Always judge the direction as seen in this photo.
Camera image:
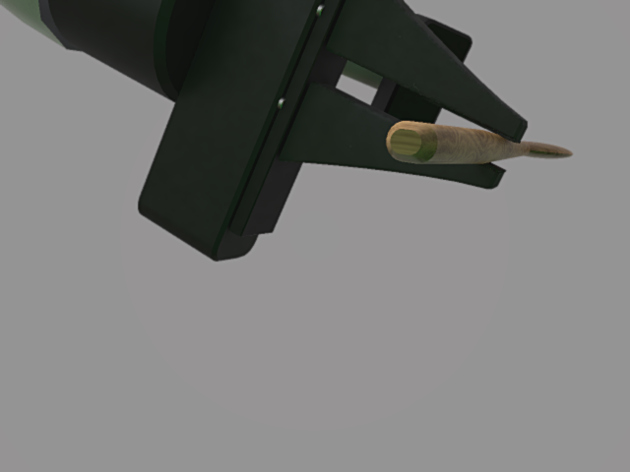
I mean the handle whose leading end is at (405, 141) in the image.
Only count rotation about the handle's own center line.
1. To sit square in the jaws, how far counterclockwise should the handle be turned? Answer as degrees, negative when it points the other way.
-18

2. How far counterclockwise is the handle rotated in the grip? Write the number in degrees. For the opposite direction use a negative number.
+18

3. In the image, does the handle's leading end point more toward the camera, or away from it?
Toward
